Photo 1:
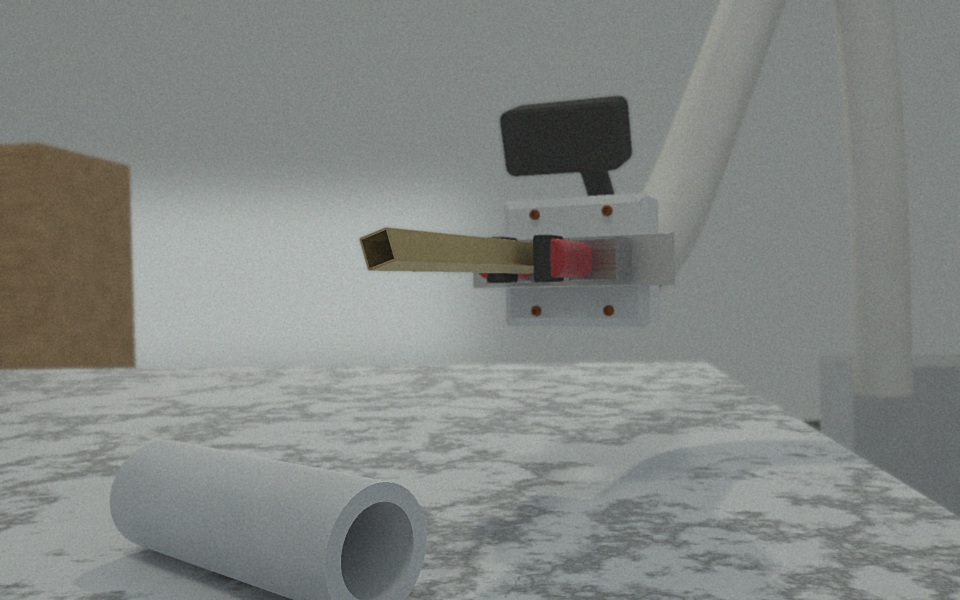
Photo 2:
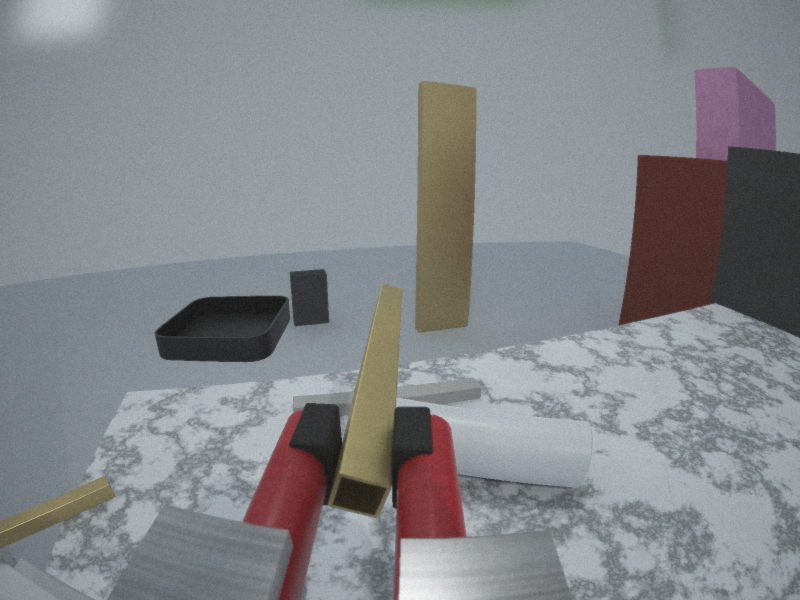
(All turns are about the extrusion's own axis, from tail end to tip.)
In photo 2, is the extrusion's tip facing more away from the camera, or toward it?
away

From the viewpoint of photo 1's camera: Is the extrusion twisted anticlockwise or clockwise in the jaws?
anticlockwise
